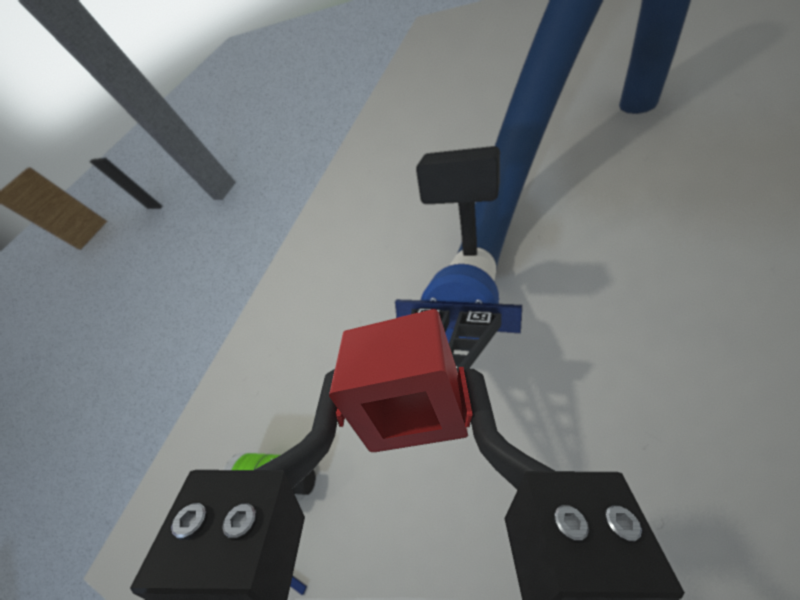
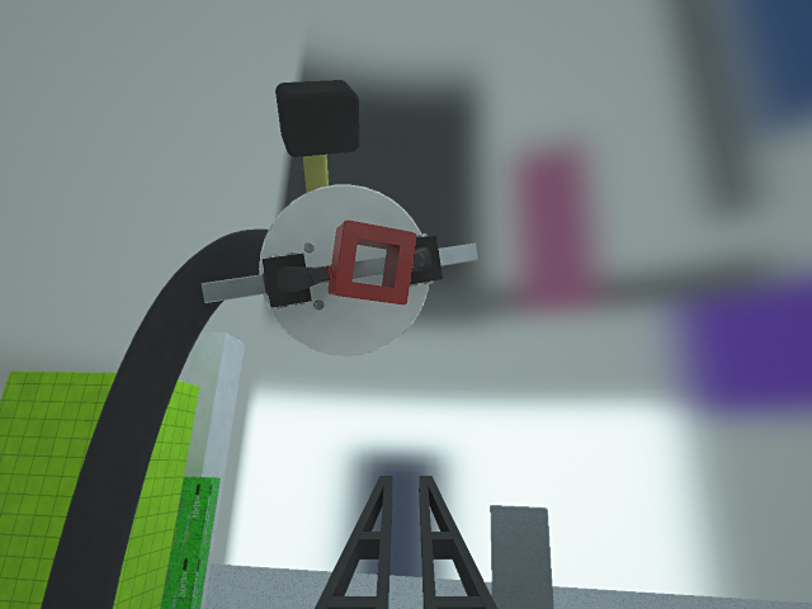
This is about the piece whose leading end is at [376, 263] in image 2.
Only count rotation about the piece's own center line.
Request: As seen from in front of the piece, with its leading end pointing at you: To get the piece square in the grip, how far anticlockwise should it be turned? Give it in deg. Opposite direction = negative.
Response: +17.3

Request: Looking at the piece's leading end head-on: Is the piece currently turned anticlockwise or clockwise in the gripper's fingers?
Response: clockwise
